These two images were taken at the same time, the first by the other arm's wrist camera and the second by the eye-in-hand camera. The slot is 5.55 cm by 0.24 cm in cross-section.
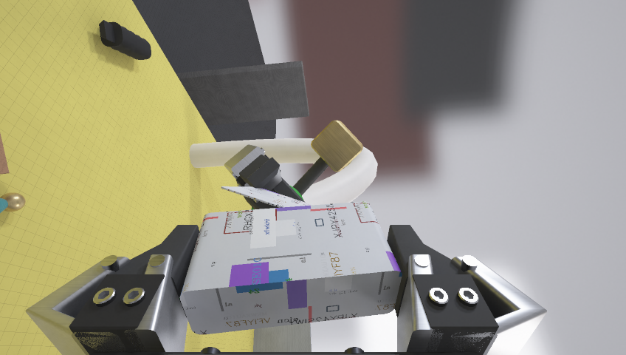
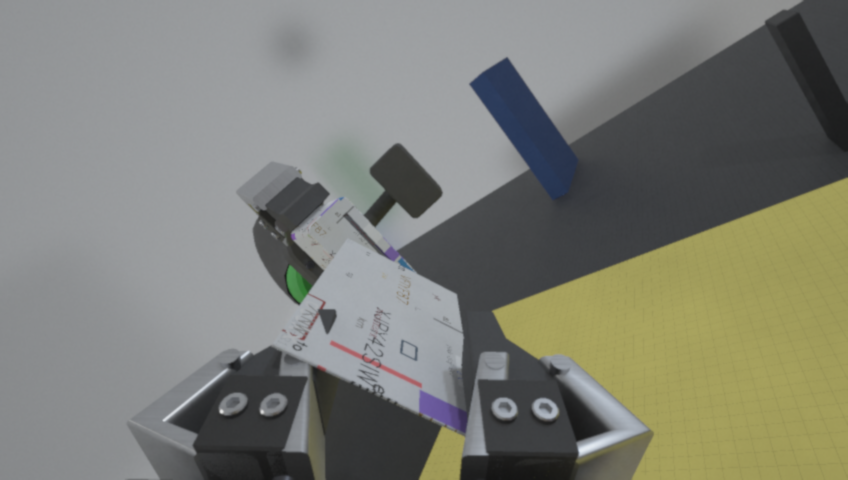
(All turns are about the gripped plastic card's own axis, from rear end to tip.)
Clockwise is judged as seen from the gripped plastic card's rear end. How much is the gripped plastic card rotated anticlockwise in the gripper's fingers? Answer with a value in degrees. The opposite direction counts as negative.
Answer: -28

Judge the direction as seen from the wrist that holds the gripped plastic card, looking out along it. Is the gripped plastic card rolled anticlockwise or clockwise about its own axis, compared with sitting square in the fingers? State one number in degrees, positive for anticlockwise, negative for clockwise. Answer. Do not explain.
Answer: -28

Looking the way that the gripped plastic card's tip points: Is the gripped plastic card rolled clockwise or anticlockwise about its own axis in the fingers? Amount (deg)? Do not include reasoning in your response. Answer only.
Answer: clockwise, 28°

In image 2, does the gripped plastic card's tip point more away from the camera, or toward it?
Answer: away
